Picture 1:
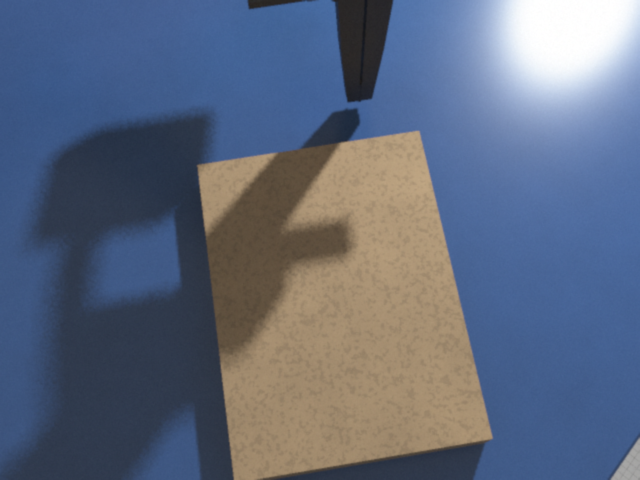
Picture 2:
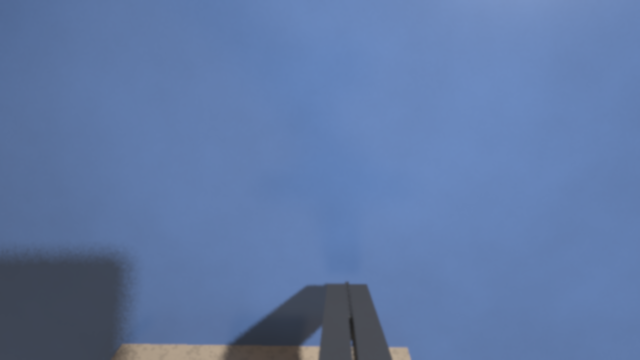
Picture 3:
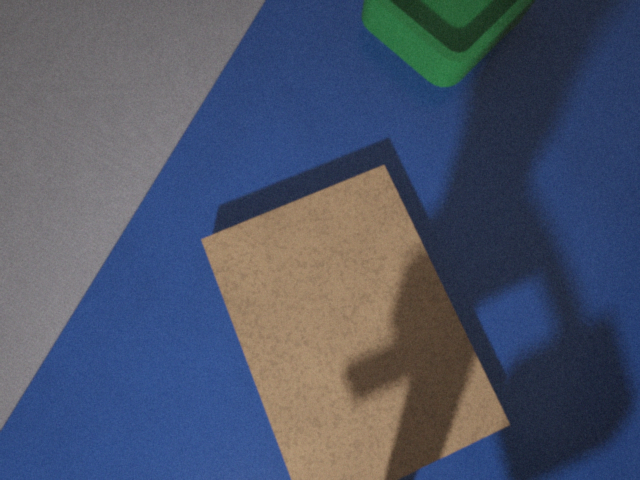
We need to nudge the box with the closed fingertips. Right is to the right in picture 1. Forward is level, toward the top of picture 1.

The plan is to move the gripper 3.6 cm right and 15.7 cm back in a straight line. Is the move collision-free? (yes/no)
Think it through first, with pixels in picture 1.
Path of the gripper's tip: (358, 95) to (426, 333)
Height above the table: 1.0 cm to 1.0 cm
After 3.3 cm, a finger hits the box at (374, 137).
Answer: no
